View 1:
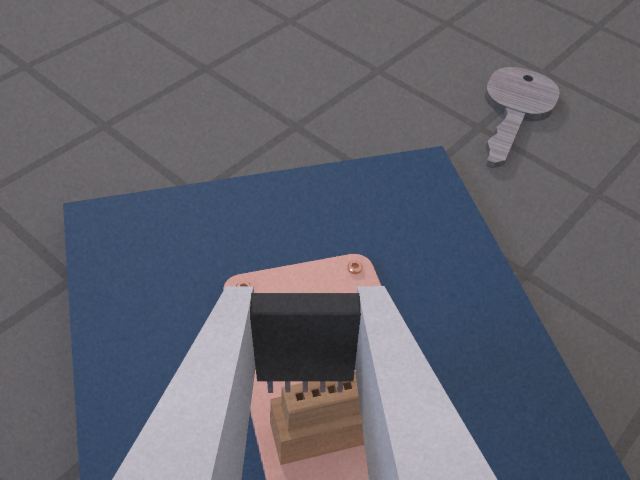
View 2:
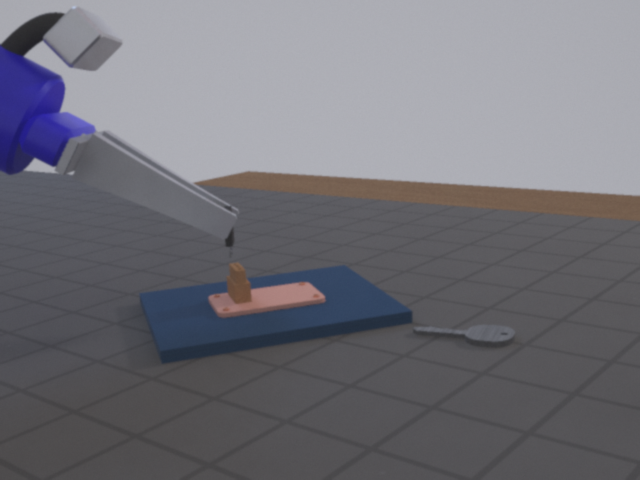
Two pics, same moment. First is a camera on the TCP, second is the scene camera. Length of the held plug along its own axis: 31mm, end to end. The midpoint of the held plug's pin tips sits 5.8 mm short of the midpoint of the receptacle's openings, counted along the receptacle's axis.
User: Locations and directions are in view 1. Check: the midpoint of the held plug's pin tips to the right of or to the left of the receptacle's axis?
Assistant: Left

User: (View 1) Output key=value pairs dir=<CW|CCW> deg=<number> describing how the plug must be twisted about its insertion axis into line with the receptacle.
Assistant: dir=CCW deg=14.8

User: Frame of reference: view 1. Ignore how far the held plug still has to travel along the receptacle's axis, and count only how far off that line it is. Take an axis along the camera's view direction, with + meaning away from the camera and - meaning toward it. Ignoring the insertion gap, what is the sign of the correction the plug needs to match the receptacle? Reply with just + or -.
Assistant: +

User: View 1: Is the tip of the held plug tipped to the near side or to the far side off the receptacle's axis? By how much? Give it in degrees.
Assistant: Far side, 0.9°

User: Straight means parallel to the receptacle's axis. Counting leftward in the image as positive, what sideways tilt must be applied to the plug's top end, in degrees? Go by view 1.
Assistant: -2.3°

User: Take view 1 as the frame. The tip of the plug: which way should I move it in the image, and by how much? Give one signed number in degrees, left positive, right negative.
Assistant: 2.3°
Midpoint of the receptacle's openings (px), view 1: (332,389)
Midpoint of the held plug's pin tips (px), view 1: (305,390)
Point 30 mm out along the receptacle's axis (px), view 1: (343,308)
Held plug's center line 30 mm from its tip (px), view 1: (305,306)
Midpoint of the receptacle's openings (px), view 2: (237,266)
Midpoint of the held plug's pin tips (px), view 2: (231,255)
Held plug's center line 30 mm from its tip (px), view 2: (227,209)
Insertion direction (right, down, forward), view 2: [0.06, 0.97, 0.23]
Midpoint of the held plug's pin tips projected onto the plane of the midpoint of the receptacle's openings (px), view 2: (232,264)
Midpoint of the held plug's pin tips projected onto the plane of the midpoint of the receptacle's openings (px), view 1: (304,403)

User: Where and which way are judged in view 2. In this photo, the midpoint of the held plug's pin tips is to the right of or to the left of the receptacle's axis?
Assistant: Left

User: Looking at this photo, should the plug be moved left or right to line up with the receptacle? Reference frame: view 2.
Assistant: It should be moved right.
